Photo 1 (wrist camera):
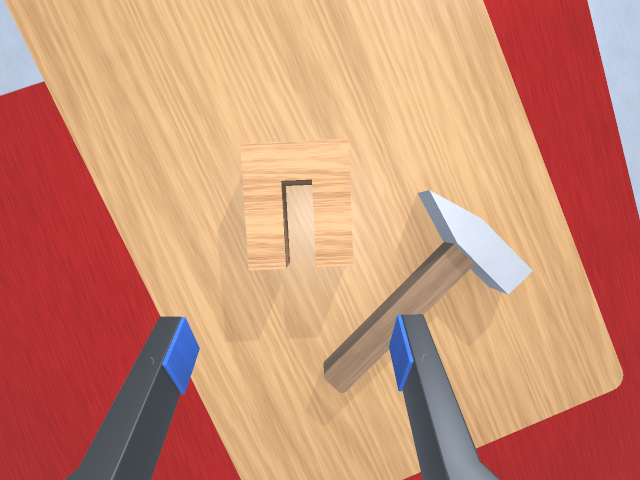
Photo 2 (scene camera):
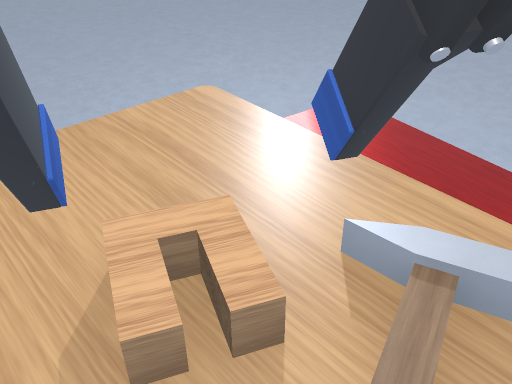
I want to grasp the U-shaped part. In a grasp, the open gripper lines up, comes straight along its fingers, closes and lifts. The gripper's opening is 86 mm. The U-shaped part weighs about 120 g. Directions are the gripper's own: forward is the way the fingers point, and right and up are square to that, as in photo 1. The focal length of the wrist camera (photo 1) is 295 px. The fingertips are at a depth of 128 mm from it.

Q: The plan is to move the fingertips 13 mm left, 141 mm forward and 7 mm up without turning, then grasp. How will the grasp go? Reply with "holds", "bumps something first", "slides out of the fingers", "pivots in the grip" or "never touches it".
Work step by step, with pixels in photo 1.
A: Open fingertips: [231, 171] and [341, 171]
Their height above the table: 15 mm
Way in: a finger hits the U-shaped part at [351, 203].
Answer: bumps something first

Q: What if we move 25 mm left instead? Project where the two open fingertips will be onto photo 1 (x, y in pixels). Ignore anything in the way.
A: [134, 333] and [335, 331]
